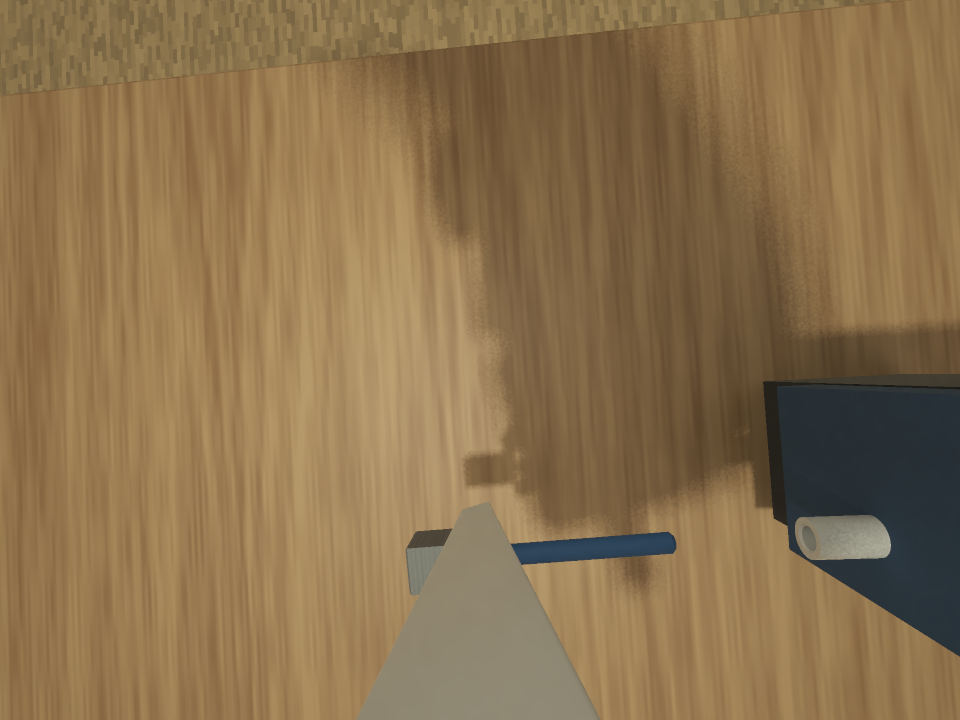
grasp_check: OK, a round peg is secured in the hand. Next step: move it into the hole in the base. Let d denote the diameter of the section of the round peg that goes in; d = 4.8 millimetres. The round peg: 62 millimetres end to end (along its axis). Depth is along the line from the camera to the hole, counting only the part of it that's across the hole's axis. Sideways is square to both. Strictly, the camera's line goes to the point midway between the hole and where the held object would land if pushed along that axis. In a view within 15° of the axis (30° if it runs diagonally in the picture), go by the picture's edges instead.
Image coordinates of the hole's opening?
(807, 538)

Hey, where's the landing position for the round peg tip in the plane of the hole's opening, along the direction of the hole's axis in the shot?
(806, 538)

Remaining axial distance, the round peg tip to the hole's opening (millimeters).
29.5 mm

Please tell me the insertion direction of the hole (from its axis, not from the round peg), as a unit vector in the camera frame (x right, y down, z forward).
[1.00, -0.06, -0.06]

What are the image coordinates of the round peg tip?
(674, 542)

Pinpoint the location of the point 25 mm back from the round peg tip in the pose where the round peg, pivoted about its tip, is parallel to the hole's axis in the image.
(565, 545)

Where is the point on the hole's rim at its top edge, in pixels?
(803, 525)

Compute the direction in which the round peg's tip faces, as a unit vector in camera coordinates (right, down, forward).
[0.99, -0.10, -0.06]
